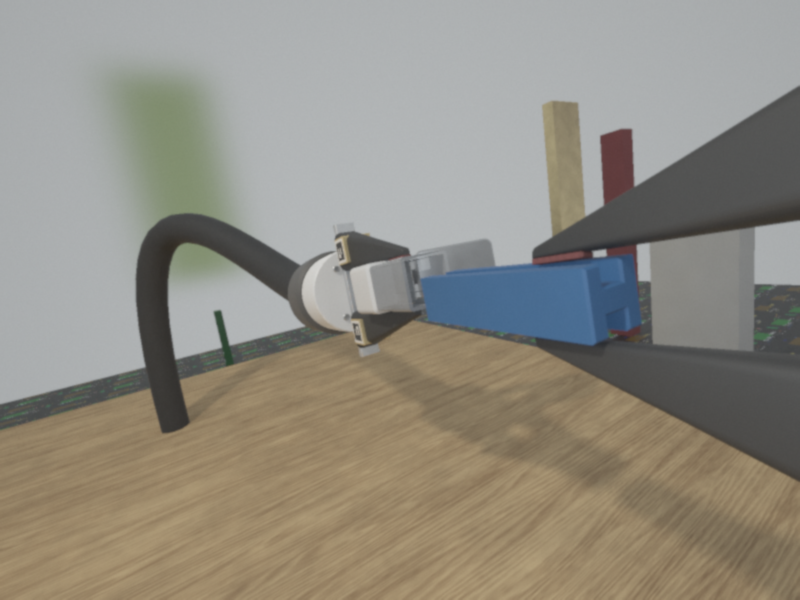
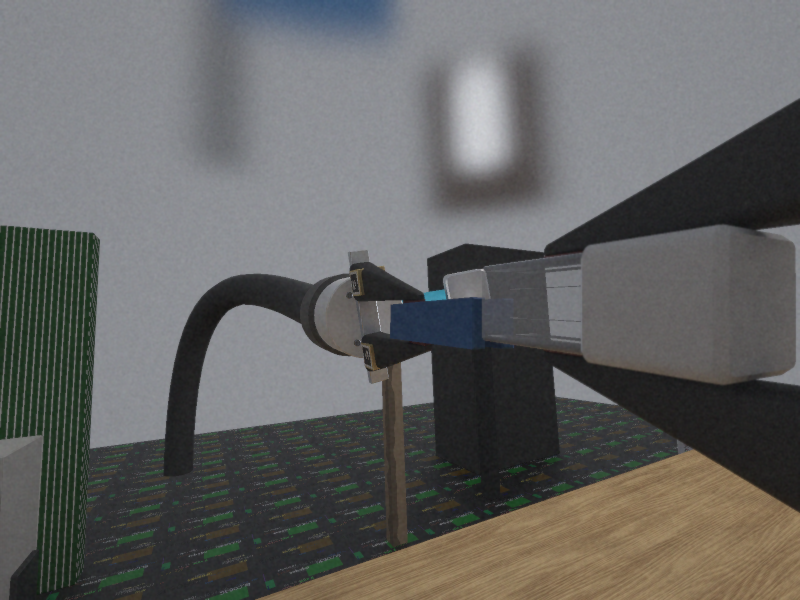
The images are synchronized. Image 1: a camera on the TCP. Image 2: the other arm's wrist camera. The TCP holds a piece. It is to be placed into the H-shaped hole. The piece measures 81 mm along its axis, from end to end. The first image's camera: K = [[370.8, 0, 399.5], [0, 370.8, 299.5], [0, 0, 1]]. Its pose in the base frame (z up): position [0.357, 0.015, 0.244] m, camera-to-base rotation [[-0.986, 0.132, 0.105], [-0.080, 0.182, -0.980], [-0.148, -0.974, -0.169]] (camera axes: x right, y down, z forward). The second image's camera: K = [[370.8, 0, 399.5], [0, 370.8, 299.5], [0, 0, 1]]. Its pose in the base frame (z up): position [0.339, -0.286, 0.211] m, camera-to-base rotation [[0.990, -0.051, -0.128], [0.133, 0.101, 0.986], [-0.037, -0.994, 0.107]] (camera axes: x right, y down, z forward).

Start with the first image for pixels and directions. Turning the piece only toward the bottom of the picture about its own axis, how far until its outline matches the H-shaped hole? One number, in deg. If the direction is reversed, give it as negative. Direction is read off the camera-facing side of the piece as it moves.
-1
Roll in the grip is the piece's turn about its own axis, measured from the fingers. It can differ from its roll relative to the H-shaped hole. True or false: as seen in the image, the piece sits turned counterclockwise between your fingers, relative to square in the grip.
True
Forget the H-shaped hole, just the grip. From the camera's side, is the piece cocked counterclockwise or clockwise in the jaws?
counterclockwise
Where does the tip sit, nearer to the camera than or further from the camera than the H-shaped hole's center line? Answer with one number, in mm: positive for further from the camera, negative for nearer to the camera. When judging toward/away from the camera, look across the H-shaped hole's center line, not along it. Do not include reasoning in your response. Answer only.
1
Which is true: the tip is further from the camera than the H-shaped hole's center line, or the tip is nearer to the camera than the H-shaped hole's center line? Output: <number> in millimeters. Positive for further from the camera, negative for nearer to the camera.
1
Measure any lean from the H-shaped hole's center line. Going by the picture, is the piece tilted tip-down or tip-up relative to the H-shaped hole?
tip-up
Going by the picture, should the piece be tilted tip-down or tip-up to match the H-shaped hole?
tip-down
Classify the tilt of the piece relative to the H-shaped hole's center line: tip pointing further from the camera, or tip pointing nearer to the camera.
further
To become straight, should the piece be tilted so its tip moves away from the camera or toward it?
It should be tilted so its tip moves toward the camera.
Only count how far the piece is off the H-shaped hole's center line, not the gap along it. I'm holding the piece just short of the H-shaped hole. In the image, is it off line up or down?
down
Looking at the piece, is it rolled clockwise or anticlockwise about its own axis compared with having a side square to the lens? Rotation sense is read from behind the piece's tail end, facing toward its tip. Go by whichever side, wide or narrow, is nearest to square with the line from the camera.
anticlockwise
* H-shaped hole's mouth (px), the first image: (428, 280)
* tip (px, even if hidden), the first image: (441, 294)
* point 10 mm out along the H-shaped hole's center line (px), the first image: (440, 278)
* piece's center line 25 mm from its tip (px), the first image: (476, 295)
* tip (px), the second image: (494, 323)
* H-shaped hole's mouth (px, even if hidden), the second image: (511, 303)
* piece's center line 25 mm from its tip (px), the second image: (457, 322)
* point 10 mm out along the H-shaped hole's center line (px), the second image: (492, 303)
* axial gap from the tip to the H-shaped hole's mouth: 9 mm
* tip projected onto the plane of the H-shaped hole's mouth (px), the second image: (511, 324)
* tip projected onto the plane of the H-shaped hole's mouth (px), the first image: (431, 295)
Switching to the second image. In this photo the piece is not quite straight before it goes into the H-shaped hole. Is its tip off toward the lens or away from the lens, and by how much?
Toward the lens, 2°
